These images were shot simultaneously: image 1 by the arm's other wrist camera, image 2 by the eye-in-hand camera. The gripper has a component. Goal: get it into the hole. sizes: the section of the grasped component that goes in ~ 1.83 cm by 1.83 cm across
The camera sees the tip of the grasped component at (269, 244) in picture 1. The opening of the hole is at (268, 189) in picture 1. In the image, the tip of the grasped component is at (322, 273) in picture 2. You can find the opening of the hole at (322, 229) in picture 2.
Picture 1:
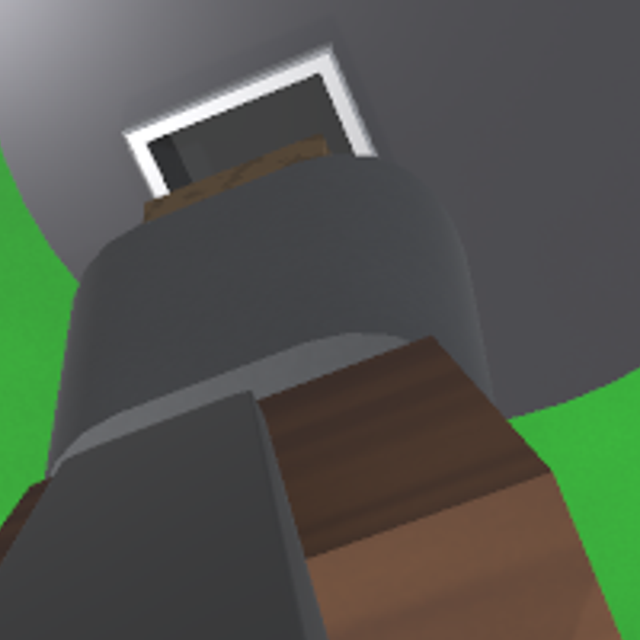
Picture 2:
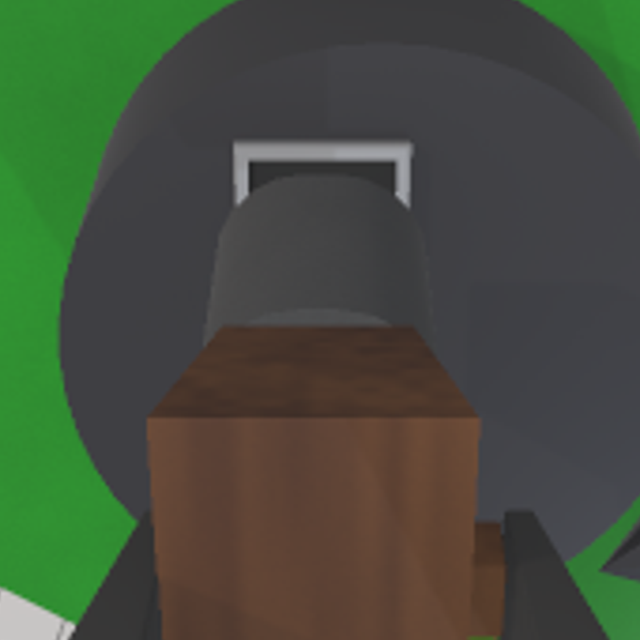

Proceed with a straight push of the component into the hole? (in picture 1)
Yes. It's lined up and straight, so guide it straight in.
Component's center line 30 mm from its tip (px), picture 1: (271, 390)
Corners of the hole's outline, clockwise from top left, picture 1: (145, 142), (320, 72), (389, 234), (220, 299)
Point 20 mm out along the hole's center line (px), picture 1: (269, 272)
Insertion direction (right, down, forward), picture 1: [0.00, -0.52, 0.85]
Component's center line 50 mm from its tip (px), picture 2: (318, 480)
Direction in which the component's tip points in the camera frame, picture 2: [0.00, -0.52, 0.85]
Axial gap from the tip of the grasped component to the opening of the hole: 14 mm
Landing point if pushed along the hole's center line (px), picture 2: (323, 230)
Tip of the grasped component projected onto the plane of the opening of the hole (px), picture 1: (269, 187)
